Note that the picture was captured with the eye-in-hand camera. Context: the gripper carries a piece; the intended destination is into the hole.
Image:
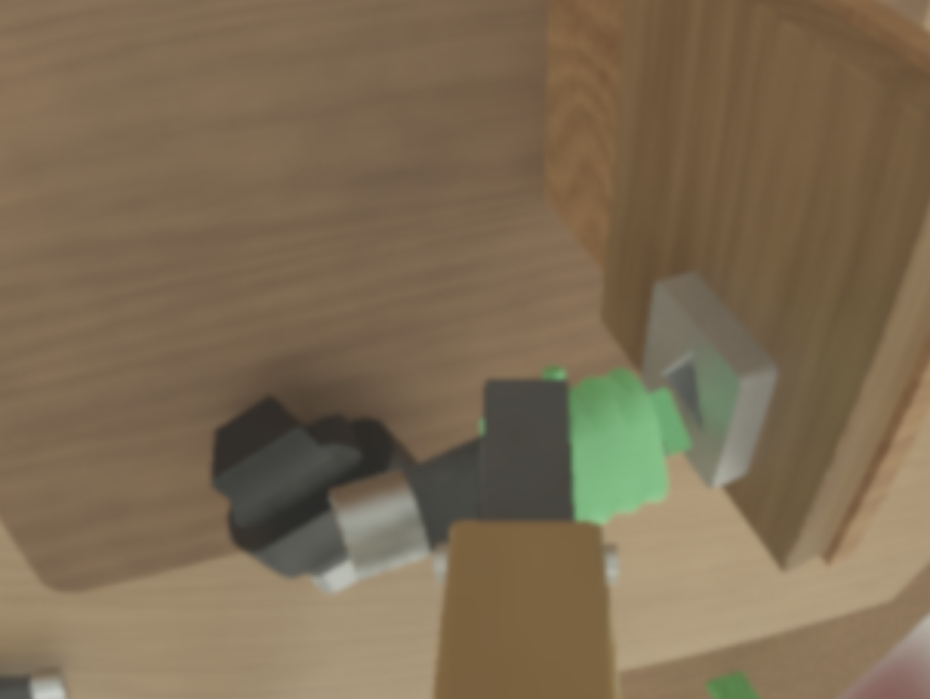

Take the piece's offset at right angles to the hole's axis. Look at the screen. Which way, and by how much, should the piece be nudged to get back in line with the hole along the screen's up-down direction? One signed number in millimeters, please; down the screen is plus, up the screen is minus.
-5 mm
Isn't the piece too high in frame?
No
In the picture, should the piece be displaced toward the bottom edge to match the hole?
No
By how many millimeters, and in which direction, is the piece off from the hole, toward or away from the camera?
3 mm away from the camera
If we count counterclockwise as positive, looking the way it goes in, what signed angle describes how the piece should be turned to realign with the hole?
-32°
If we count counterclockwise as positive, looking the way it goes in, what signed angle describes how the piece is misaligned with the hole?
32°
